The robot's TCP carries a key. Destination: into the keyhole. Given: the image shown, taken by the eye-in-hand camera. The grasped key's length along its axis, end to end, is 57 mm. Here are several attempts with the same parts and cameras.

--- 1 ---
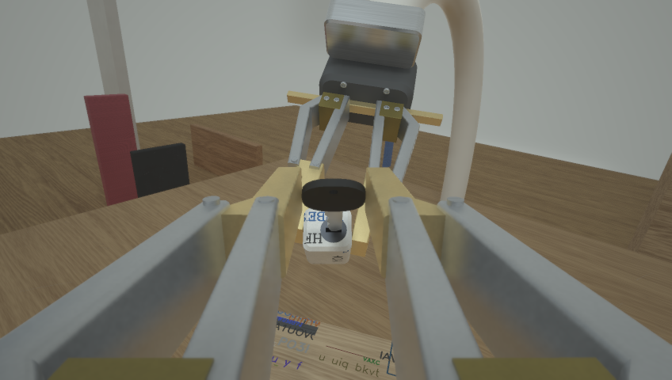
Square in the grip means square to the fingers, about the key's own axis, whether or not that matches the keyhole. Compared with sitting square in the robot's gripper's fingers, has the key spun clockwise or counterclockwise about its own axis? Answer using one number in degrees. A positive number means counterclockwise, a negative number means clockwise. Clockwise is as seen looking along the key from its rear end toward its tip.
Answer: 0

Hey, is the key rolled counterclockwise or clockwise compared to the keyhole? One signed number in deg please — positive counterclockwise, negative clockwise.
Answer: 0

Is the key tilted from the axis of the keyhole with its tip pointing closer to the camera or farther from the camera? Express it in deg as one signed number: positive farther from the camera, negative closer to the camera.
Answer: 0

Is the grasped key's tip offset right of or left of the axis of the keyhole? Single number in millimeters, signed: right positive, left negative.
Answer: 0

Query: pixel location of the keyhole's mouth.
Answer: (333, 229)

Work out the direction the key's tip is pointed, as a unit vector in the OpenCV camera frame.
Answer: [-0.01, 0.42, 0.91]

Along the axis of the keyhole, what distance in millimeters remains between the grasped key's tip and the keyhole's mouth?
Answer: 2 mm

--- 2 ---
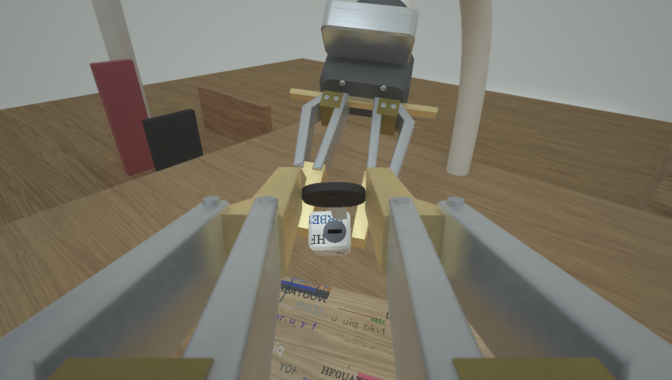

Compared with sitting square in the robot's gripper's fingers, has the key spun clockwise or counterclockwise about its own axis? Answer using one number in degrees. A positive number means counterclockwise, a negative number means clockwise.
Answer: 0

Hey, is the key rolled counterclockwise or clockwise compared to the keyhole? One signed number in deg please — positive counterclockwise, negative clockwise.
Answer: -1

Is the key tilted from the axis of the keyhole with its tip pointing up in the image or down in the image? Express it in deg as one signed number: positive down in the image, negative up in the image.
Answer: 0

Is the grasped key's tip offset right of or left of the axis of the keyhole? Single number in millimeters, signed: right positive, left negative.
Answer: 4

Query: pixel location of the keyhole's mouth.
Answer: (334, 231)

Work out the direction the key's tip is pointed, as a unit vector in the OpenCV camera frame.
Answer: [0.06, 0.29, 0.95]

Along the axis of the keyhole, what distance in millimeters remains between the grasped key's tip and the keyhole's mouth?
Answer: Can't tell exactly from nearly end-on: roughly 10 to 33 mm. A look from the side would settle it.

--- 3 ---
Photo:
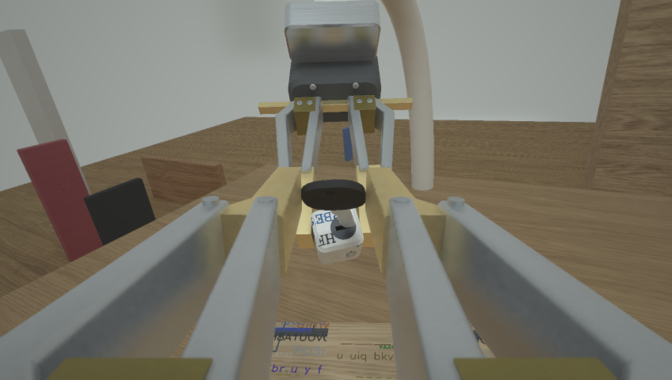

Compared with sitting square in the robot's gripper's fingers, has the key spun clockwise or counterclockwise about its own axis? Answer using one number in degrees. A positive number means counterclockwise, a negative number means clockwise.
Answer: 0

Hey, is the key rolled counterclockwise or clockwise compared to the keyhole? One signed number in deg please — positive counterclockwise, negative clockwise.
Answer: -13

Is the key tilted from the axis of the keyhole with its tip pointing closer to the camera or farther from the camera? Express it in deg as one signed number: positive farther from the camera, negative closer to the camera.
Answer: 3

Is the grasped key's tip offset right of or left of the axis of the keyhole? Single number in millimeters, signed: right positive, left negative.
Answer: 2

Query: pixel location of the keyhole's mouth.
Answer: (343, 227)

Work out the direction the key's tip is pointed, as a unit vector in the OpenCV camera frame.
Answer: [0.17, 0.38, 0.91]

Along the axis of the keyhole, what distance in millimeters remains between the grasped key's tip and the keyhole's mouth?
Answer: 6 mm

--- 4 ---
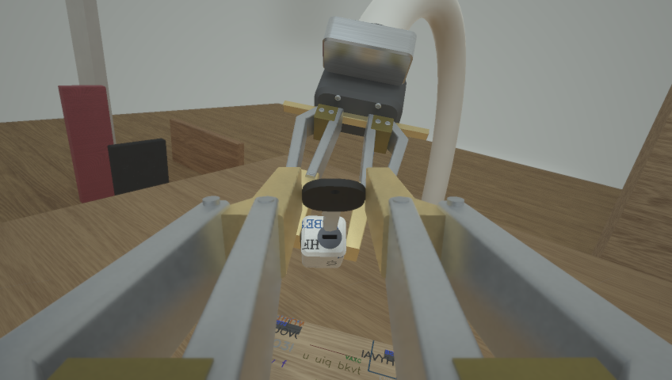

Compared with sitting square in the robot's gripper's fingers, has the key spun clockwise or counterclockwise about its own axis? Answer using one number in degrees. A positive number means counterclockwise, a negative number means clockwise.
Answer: 0

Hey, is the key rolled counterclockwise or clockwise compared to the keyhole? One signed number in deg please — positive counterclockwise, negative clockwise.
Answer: 0

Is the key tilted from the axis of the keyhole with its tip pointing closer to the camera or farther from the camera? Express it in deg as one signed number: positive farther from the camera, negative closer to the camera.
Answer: 0

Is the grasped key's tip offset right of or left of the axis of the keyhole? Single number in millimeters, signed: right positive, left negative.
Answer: -2

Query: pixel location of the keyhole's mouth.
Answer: (329, 236)

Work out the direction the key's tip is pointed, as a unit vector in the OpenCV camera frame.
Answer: [-0.07, 0.43, 0.90]

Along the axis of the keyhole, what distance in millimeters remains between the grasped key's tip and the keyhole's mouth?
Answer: 18 mm

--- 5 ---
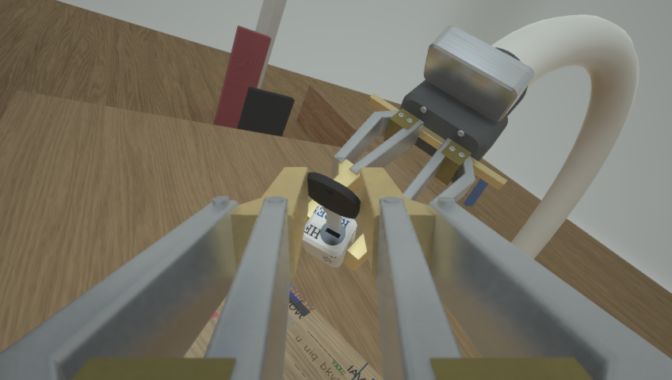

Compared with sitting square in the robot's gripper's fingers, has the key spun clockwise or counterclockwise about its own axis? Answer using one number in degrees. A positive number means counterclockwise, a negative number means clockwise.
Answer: -30

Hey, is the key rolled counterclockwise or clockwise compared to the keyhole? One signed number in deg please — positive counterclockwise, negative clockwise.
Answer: 0

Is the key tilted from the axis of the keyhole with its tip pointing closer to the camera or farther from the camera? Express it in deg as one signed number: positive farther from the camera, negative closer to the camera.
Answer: 0

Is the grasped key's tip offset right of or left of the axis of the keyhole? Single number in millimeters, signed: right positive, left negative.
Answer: 0

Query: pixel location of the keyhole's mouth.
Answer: (332, 233)

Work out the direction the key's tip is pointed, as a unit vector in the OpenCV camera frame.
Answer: [0.00, 0.41, 0.91]

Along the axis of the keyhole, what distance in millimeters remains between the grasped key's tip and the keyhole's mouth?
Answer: 10 mm

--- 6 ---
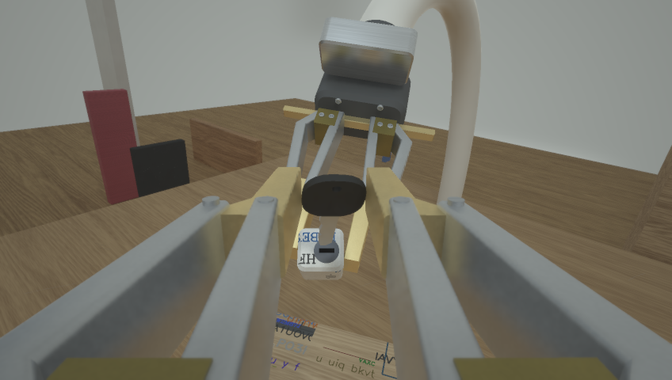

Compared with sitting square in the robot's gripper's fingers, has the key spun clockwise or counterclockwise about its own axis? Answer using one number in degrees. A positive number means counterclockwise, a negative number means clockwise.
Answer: 4

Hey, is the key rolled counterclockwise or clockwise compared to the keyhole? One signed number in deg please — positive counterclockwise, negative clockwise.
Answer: 3

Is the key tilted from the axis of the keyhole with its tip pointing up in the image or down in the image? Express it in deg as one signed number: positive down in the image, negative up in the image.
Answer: 12

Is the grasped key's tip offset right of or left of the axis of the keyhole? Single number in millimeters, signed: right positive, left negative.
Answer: -2

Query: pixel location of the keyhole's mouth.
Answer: (326, 250)

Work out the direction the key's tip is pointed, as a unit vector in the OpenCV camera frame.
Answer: [-0.14, 0.58, 0.80]

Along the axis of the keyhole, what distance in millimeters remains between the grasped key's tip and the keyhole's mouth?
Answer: Can't tell exactly from nearly end-on: roughly 0 to 19 mm. A look from the side would settle it.

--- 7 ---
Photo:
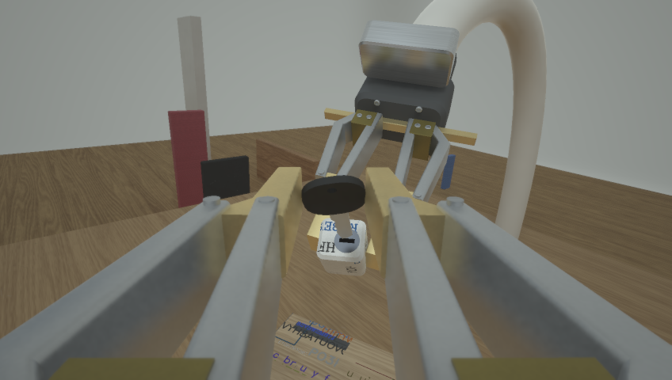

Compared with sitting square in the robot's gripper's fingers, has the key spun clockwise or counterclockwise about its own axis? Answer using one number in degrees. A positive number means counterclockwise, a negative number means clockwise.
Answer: 5

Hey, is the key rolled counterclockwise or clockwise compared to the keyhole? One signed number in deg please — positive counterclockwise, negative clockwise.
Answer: 13

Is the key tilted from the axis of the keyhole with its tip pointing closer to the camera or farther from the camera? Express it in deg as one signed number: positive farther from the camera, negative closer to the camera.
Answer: -2

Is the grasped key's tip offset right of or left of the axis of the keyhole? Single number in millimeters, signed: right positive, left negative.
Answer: -1

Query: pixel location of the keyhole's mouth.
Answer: (346, 240)

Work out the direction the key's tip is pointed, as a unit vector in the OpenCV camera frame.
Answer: [0.13, 0.50, 0.86]

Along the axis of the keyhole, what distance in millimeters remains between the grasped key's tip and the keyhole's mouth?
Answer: 11 mm

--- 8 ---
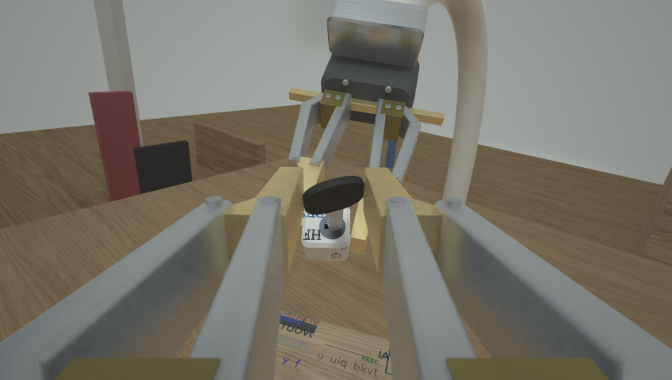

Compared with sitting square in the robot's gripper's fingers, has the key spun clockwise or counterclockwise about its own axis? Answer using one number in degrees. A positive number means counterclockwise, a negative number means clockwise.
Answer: 16

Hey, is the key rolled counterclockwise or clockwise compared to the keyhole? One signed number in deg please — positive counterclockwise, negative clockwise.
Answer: 17

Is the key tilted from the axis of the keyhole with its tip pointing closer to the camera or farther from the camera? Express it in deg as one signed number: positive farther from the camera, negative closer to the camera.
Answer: 0

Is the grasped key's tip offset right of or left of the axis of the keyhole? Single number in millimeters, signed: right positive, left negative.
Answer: 1

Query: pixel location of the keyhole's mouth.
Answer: (332, 226)

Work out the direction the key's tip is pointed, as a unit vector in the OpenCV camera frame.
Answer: [-0.01, 0.42, 0.91]

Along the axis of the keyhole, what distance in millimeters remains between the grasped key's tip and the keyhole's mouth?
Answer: 1 mm
